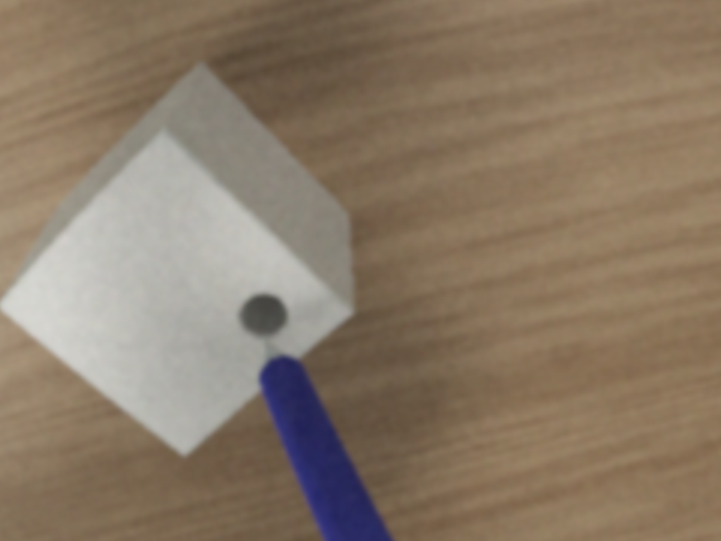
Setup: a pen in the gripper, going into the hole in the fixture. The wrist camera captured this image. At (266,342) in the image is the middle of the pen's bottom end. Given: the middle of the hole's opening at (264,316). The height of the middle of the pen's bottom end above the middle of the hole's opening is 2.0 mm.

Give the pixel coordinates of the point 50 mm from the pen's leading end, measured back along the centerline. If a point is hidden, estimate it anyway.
(345,514)

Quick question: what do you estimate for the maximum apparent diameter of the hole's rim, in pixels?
48 px

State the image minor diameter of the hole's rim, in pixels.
42 px

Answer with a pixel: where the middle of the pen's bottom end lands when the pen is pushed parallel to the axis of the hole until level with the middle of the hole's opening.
(267,336)

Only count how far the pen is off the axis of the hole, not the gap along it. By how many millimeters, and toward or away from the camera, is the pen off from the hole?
3.9 mm away from the camera.

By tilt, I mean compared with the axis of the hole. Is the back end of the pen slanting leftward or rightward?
It slants rightward.

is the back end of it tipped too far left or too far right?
right

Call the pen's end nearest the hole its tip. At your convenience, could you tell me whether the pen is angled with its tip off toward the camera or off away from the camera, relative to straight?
Away
